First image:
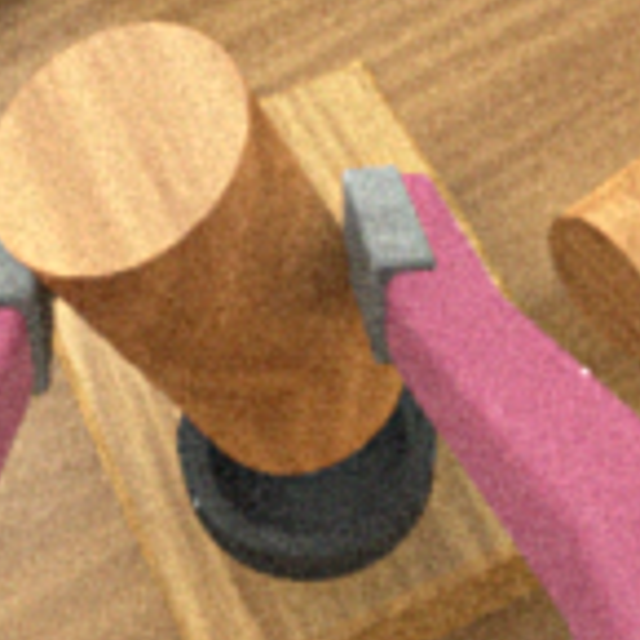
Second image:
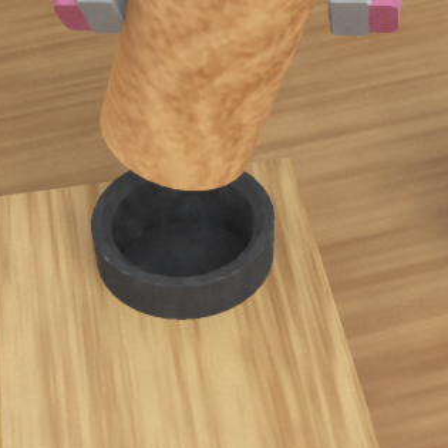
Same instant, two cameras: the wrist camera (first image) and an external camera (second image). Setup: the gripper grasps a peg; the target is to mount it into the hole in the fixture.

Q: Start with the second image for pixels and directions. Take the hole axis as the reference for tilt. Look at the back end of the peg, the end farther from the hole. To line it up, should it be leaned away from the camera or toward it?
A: Away

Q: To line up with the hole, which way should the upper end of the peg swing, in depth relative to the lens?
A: Away from the lens

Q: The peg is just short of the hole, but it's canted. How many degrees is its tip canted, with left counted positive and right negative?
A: +16.5°
